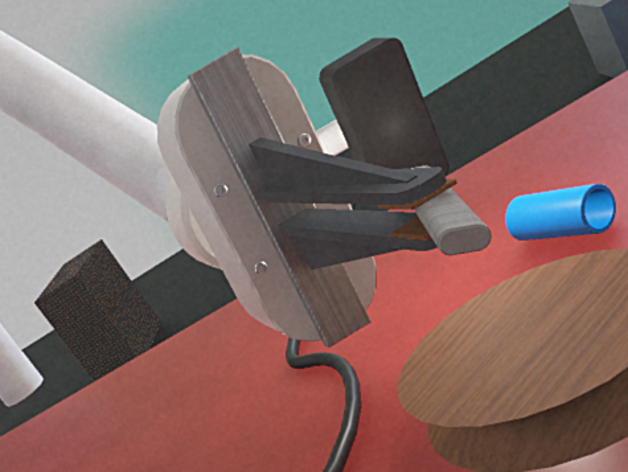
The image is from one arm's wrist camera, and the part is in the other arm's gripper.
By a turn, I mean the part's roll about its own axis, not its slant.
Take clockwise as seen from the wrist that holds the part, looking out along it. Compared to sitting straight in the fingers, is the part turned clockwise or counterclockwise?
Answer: Counterclockwise
